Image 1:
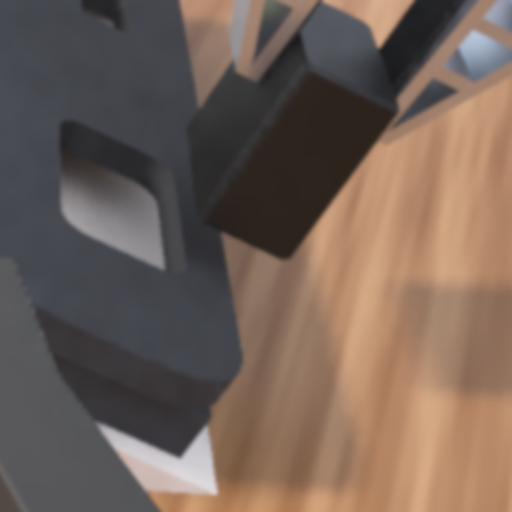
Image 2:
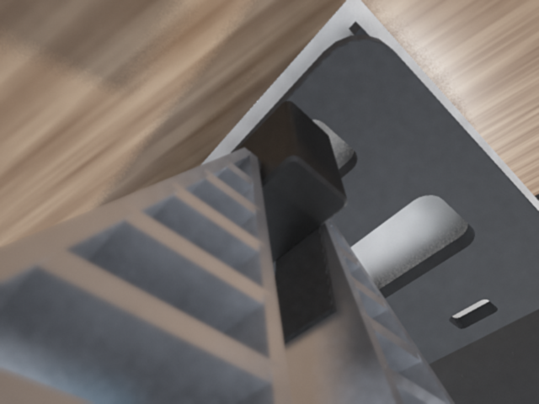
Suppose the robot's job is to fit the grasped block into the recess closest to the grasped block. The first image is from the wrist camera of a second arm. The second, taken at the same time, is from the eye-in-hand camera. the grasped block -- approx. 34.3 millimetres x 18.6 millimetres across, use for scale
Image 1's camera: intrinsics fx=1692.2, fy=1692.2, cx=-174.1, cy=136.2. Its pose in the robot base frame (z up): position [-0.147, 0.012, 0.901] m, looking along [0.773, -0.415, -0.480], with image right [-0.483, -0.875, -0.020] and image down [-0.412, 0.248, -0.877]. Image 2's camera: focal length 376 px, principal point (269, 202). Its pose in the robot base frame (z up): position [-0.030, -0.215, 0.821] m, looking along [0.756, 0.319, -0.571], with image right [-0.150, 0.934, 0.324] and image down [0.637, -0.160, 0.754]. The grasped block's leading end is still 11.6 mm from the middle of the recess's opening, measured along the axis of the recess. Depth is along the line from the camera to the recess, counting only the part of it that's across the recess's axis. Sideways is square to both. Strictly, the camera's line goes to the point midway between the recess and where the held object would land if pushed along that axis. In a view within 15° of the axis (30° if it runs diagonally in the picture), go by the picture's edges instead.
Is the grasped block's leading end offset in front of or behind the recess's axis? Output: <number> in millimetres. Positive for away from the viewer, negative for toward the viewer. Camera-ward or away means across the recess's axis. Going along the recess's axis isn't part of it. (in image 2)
-14.8
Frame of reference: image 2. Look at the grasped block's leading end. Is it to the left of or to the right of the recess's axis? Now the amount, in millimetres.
8.3 mm left
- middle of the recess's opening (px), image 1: (120, 192)
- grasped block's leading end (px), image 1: (234, 193)
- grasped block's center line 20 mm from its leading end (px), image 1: (295, 106)
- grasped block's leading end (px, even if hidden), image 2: (270, 156)
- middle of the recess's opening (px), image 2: (296, 176)
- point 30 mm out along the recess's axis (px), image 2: (302, 230)
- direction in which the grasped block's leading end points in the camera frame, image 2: [0.01, -0.57, 0.82]
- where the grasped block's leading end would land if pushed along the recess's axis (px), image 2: (270, 139)
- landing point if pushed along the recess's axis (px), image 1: (200, 242)
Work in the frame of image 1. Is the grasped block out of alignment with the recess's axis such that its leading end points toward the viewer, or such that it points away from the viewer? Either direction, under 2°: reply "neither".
neither
